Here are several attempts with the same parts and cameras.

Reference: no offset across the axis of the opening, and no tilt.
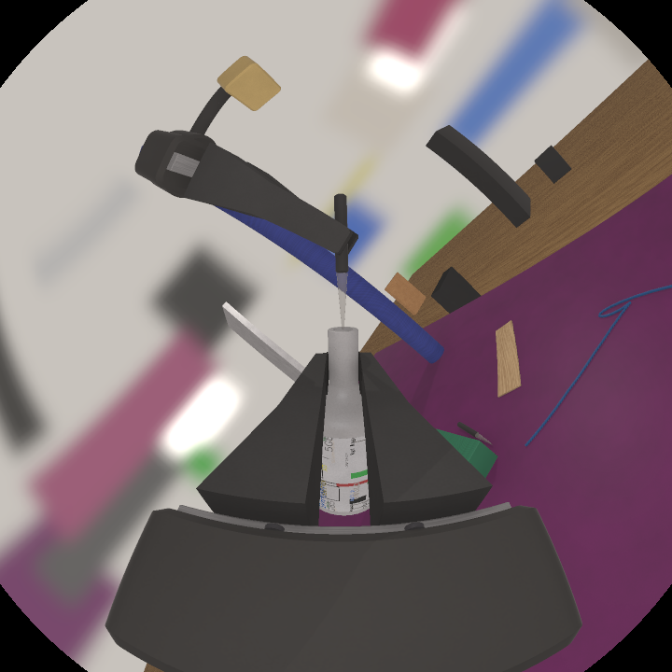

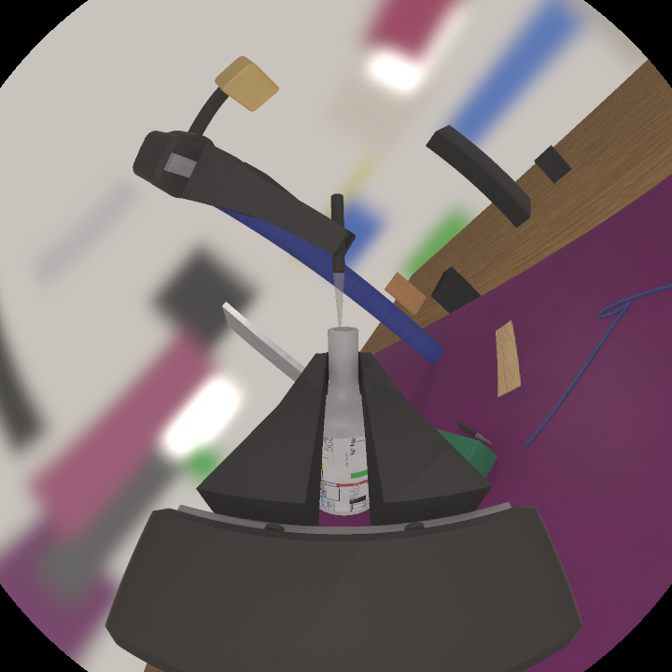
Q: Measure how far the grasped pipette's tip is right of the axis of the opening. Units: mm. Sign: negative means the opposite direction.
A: -1.7
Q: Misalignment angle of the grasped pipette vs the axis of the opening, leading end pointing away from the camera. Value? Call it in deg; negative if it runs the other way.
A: -0.1
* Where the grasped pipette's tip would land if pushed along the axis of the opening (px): (339, 329)
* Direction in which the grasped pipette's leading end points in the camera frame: [0.02, 0.98, 0.20]

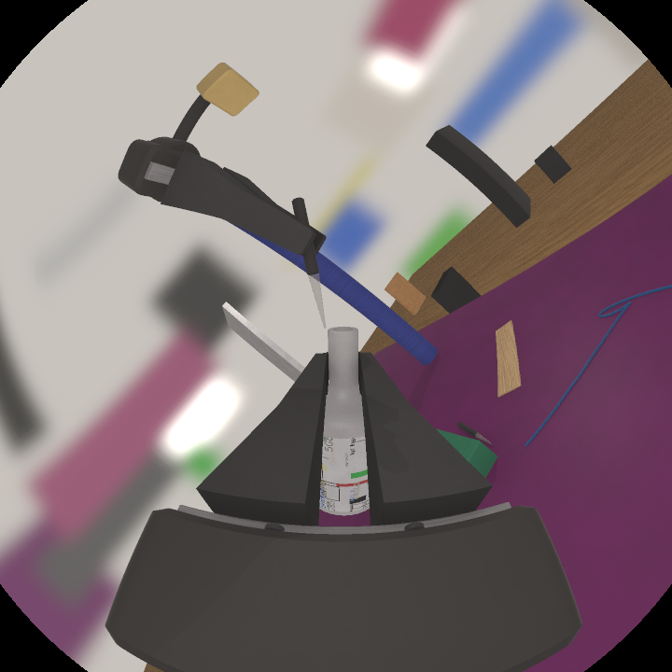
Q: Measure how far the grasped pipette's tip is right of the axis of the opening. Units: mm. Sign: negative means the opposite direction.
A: -10.0
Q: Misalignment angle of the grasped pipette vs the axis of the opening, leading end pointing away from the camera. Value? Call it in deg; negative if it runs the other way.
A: 2.3
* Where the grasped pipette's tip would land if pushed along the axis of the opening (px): (325, 328)
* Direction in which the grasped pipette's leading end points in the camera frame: [0.20, 0.95, 0.24]

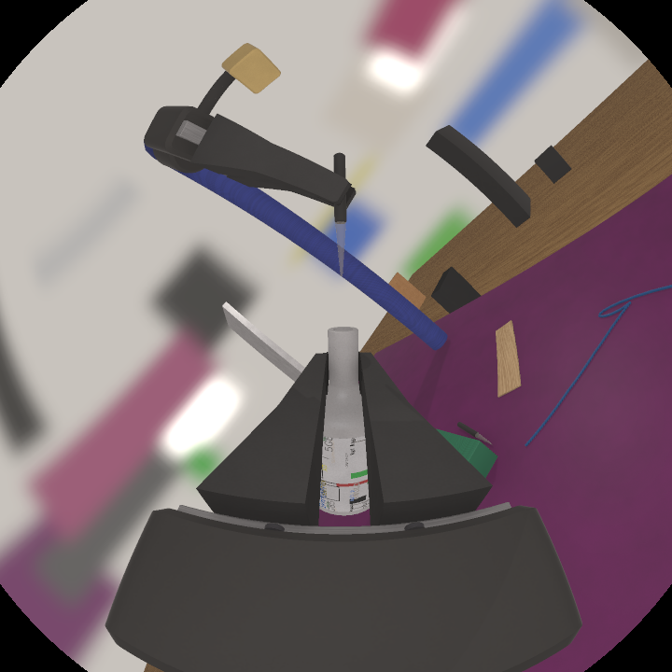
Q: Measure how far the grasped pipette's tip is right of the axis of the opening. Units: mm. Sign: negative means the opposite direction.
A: -0.3
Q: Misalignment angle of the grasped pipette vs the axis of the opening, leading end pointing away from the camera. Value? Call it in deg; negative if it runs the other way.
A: -0.2
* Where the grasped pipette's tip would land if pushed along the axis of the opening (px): (342, 327)
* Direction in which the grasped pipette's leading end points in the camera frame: [0.02, 0.98, 0.20]

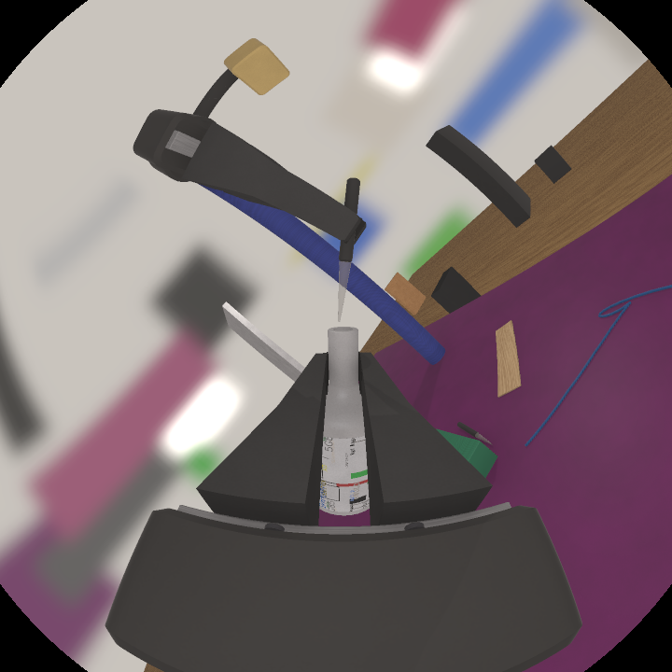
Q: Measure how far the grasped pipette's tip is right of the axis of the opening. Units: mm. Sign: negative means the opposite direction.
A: -2.0
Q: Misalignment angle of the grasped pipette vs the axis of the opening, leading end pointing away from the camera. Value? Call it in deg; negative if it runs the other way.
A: 2.6
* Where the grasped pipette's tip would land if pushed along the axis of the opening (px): (339, 331)
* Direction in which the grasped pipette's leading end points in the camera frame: [-0.10, 0.96, 0.25]

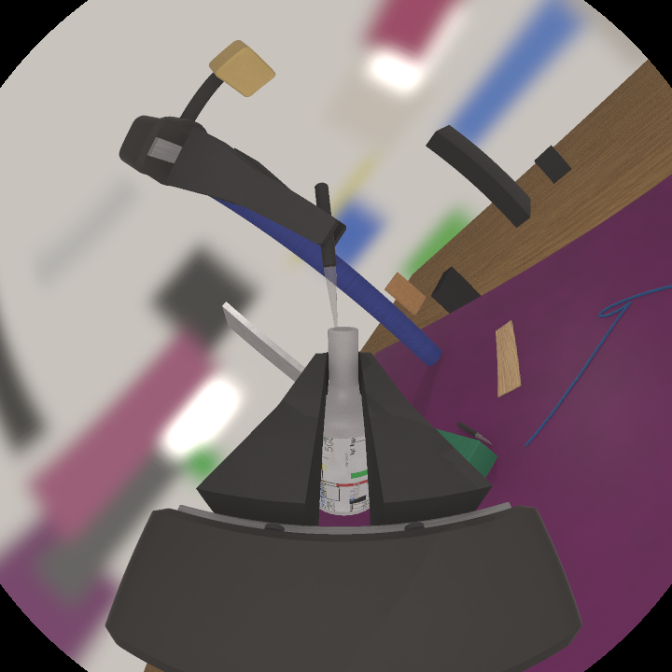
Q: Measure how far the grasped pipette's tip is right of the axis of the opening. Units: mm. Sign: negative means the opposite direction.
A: -3.5
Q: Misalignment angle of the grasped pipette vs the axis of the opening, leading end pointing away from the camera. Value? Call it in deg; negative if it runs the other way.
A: -2.1
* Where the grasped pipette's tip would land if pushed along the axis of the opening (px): (336, 334)
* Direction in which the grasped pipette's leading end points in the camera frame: [0.10, 0.98, 0.17]

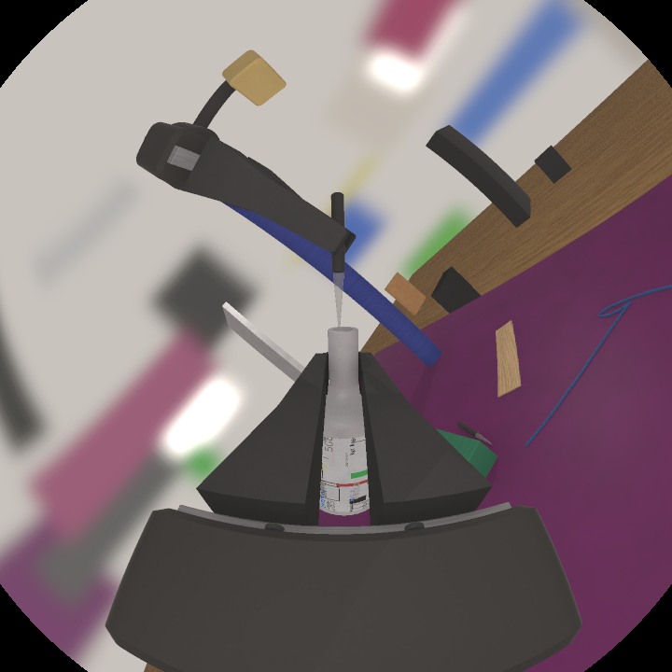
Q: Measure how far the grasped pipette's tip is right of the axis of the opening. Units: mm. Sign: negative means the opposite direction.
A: -2.1
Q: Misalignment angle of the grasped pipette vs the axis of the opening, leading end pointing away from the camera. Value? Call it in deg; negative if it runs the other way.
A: 4.9
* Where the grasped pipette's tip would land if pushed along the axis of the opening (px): (339, 327)
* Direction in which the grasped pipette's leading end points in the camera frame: [0.01, 0.96, 0.29]
